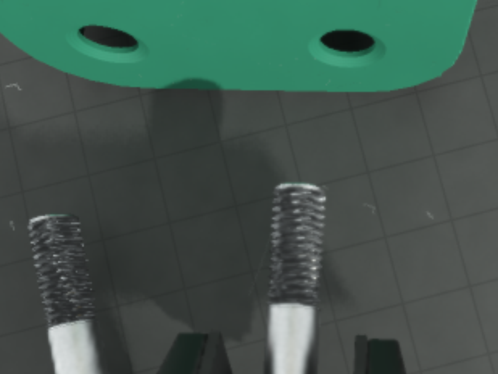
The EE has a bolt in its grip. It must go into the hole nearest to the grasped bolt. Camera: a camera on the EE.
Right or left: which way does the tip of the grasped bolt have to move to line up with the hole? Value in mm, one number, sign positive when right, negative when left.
+6.6
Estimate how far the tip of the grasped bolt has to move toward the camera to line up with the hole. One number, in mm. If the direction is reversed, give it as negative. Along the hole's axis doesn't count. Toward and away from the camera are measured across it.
-0.5
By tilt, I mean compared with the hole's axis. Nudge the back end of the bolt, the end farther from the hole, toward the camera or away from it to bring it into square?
Away from it
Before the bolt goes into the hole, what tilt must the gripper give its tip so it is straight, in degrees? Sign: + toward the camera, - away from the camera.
+3°
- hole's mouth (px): (347, 49)
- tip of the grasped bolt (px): (299, 190)
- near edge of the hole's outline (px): (348, 35)
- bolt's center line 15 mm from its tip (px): (294, 289)
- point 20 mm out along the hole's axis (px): (343, 175)
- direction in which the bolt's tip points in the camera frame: [0.03, -0.99, 0.14]
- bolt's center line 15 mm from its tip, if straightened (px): (296, 289)
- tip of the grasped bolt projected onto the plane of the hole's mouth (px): (304, 45)
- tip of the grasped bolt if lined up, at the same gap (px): (343, 193)
